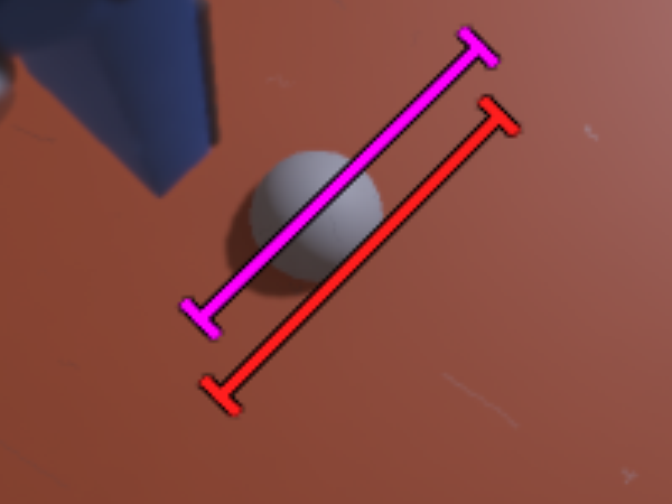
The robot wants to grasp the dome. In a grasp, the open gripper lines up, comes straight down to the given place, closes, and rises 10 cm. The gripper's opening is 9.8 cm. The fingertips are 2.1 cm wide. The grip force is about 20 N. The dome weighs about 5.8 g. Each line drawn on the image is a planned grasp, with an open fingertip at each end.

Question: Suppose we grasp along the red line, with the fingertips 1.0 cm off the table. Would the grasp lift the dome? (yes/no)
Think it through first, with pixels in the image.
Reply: Open fingertips: (220, 396) and (499, 116)
Way in: clear.
The fingers overlap it by 0.5 cm from their tips.
They meet a corner or a slope.
That's too steep for friction to hold.
Answer: no
